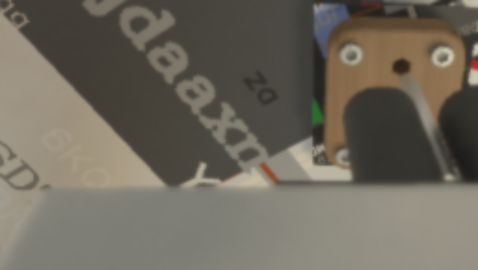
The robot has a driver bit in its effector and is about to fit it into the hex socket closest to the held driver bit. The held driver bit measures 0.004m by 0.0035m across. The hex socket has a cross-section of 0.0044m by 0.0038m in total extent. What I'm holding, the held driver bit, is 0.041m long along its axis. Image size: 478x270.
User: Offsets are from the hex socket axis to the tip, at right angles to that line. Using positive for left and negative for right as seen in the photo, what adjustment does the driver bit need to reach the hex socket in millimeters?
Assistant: +1 mm

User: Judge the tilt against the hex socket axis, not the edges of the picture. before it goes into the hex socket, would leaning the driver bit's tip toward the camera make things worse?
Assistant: no

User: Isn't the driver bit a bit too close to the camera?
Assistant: Yes

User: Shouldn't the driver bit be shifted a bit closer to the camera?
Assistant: No

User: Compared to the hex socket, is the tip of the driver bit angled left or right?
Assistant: Left.

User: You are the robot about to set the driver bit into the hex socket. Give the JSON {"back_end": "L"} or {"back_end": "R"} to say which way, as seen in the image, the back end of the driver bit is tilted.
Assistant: {"back_end": "R"}

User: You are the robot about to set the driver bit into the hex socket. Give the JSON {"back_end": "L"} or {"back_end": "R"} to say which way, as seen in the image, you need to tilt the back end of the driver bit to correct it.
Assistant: {"back_end": "L"}
